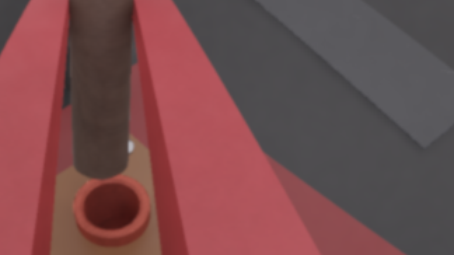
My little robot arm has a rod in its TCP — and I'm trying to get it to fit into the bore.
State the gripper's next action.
Tilt the rod's top 6° left and 16° toward the camera, pivoting on its tip. Move the rod 1.6 mm right and 1.4 mm toward the camera. Then push it straight in.
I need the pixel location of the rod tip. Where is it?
x=100, y=166
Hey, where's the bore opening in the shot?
x=111, y=204
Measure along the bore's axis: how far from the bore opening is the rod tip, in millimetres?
17.0 mm
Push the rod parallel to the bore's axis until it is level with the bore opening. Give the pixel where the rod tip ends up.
x=105, y=200
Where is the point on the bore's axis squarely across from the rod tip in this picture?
x=107, y=170
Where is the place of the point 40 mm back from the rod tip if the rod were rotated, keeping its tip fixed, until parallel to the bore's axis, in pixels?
x=85, y=55
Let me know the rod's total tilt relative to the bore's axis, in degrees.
17°
